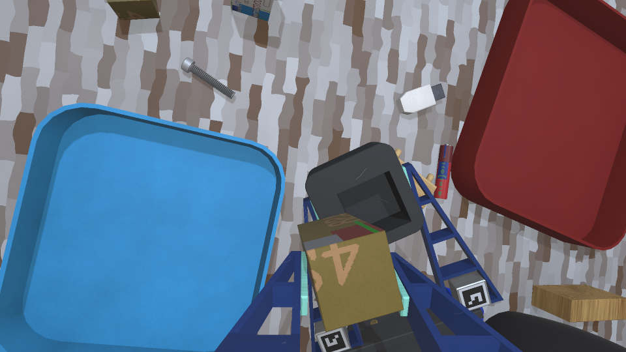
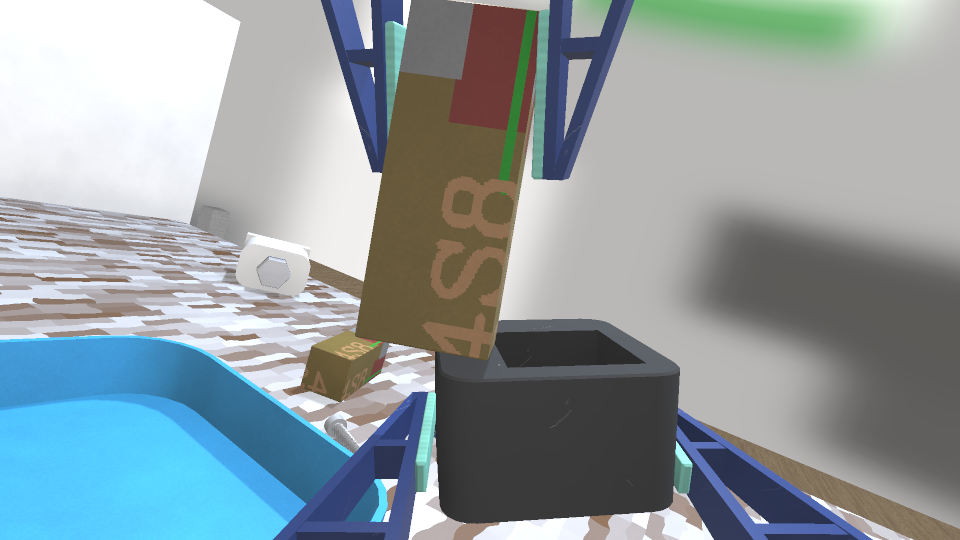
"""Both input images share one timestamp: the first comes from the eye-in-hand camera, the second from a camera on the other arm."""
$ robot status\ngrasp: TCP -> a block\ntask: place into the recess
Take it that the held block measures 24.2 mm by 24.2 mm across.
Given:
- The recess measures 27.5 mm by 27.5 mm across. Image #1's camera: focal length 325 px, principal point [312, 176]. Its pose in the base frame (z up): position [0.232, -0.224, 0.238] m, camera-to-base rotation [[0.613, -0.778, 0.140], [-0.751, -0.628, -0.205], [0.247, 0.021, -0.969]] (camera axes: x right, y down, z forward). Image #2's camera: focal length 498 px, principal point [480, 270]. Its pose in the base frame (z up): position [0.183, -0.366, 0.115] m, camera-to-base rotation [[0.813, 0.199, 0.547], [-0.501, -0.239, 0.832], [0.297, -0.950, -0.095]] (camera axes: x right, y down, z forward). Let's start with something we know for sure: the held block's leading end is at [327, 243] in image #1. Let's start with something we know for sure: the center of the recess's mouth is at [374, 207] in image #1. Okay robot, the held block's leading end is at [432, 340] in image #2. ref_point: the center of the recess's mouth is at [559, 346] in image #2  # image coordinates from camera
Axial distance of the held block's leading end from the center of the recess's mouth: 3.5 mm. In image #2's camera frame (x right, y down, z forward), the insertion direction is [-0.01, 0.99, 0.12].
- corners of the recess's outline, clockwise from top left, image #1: [336, 194], [389, 170], [411, 221], [359, 244]
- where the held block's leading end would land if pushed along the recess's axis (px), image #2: [432, 357]
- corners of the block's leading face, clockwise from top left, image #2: [354, 337], [390, 324], [494, 343], [487, 361]
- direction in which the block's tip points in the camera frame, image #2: [-0.17, 0.99, 0.00]

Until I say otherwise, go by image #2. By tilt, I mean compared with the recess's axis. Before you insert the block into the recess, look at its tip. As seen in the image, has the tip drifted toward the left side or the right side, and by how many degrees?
The left side, 9 degrees

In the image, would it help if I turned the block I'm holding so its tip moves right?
Yes

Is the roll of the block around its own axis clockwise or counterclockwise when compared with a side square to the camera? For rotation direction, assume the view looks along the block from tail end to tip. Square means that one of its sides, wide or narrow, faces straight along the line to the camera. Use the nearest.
clockwise
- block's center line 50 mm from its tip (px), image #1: [347, 270]
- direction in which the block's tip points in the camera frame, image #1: [-0.09, 0.03, 1.00]

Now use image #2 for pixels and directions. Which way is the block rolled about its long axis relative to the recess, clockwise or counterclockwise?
clockwise

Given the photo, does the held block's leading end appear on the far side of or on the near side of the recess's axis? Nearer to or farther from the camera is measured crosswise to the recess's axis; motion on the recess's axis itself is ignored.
near side

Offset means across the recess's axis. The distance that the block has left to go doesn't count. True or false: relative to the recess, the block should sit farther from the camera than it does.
True

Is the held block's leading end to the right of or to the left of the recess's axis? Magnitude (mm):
left, 26.5 mm

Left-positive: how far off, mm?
26.5 mm
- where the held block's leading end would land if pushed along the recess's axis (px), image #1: [327, 240]
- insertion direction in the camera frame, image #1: [0.02, -0.13, 0.99]
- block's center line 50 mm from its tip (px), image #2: [473, 95]
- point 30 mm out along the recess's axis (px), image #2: [562, 208]

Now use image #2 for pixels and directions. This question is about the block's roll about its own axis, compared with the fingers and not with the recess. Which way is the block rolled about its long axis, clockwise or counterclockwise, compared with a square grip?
counterclockwise
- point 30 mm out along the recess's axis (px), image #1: [386, 225]

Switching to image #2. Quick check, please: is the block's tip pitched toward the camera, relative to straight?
Yes

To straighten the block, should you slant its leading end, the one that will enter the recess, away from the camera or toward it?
away

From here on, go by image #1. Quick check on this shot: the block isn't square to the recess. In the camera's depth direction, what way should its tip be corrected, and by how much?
Toward the camera, 7°

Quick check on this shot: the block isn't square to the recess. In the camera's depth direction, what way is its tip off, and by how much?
Away from the camera, 7°
